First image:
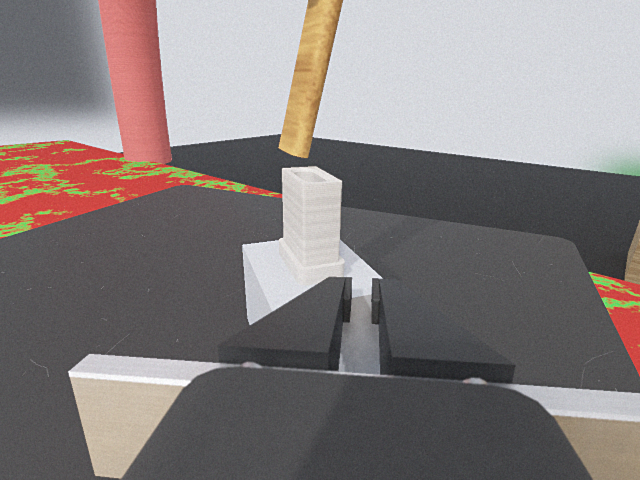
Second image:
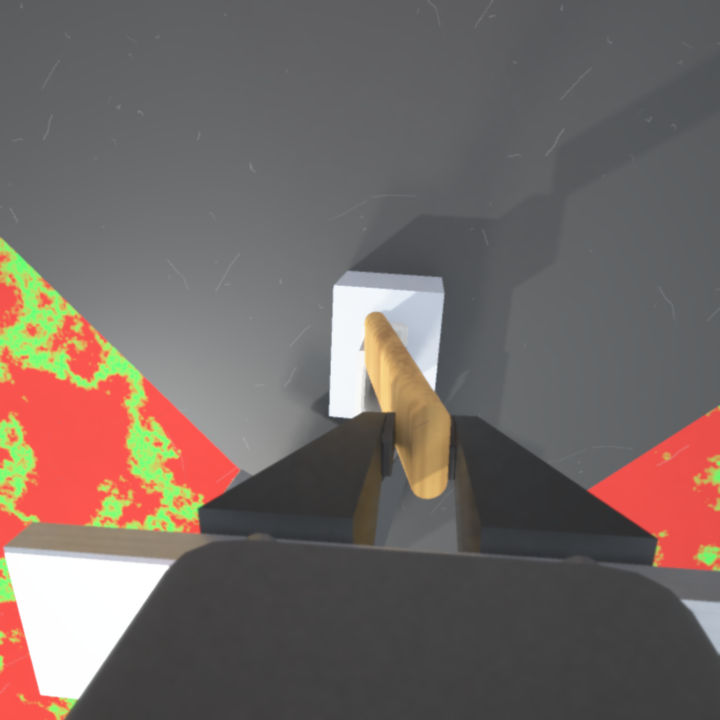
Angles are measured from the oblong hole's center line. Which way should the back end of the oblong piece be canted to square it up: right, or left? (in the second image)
It should be canted left.

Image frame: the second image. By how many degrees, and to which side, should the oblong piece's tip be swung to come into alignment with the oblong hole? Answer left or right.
13 degrees, right

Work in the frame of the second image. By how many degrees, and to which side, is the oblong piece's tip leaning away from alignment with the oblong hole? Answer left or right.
13 degrees, left

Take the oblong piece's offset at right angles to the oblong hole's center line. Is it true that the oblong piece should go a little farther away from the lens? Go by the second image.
Yes

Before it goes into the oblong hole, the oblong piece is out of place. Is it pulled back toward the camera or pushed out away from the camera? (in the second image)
Pulled back

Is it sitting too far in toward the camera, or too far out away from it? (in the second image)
Too far in toward the camera

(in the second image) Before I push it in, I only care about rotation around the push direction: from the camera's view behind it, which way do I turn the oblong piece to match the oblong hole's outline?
Clockwise
